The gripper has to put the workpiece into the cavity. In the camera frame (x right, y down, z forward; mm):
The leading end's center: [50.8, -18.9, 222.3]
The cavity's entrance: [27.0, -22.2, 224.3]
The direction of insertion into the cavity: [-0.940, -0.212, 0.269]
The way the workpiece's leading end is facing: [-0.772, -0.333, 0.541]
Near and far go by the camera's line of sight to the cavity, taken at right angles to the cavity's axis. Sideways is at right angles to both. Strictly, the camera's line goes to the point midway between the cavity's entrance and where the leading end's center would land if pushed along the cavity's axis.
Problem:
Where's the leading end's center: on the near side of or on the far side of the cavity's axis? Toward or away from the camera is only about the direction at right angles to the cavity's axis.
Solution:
far side
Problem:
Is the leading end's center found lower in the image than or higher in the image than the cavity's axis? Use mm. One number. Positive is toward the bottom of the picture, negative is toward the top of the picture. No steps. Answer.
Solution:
-1.4
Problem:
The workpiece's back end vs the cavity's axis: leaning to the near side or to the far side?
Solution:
near side
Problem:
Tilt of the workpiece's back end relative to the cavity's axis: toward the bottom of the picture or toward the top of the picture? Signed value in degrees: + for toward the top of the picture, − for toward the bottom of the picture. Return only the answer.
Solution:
-6.7
